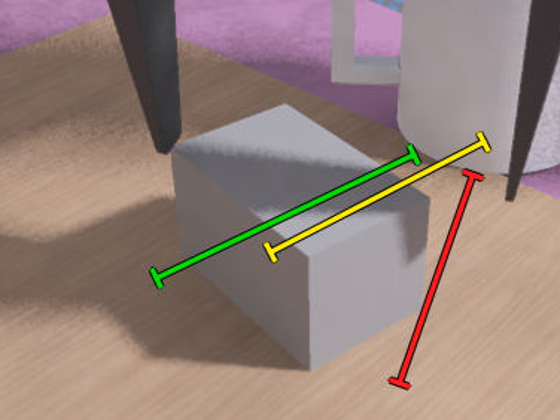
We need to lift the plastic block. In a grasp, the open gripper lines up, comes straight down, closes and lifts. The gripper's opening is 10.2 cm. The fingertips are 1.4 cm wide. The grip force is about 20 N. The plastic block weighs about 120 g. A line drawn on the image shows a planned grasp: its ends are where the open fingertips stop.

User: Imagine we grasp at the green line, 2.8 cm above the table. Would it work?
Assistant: Yes
